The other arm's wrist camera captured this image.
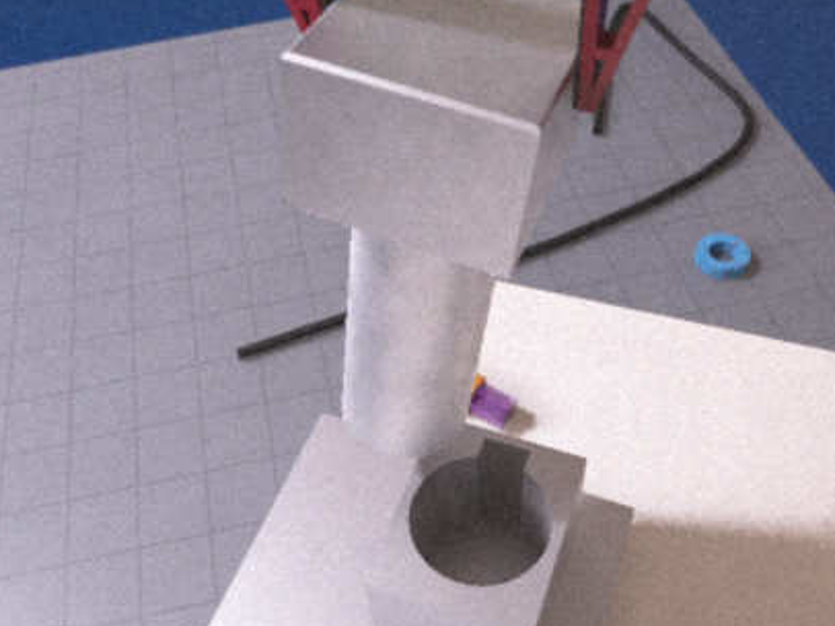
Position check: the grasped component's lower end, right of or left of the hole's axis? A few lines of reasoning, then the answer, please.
Leading end at [404, 408], hole at [479, 518]
Gap along the axis ≈ 20.9 mm
Pushed straight in, it lands at [409, 446]
Its miss has a component of 66.2 px left
Scale that way ≈ 3.33 px/mm
Offset = 66.2 / 3.33 = 19.9 mm
=> left
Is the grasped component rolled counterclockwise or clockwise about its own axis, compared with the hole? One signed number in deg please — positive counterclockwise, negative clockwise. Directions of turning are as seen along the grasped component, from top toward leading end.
-1
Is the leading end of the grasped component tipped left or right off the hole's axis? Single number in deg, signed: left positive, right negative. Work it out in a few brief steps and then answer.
Leading end at [404, 408]
50 mm back along its center line: [420, 287]
If it were straight, that would be at [392, 295]
The difference has a component of 28.6 px right
At about 3.94 px/mm, that's 28.6 / 3.94 = 7.3 mm
Its top leans asin(7.3 / 50) = 8° that way, so its leading end points left
=> 8
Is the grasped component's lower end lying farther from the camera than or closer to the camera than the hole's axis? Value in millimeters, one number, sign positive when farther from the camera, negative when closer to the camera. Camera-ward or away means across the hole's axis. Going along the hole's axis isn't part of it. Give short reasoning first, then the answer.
Leading end at [404, 408], hole at [479, 518]
Gap along the axis ≈ 20.9 mm
Pushed straight in, it lands at [409, 446]
Its miss has a component of 75.1 px farther from the camera
Scale that way ≈ 2.93 px/mm
Offset = 75.1 / 2.93 = 25.6 mm
=> 25.6
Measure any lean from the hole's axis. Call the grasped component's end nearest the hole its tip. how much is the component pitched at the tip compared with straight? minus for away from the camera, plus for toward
+3°
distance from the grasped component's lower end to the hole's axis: 32.4 mm
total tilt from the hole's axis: 9 degrees
